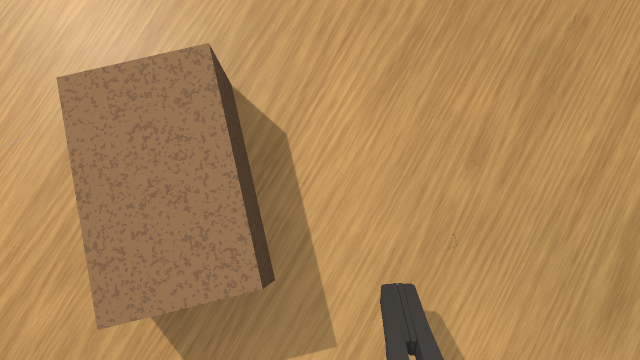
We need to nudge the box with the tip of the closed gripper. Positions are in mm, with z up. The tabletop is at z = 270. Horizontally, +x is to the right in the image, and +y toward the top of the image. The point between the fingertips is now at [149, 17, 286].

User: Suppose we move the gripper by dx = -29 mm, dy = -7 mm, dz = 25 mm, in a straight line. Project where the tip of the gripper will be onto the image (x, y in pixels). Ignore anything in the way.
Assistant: [303, 324]

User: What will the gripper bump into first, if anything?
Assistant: Nothing
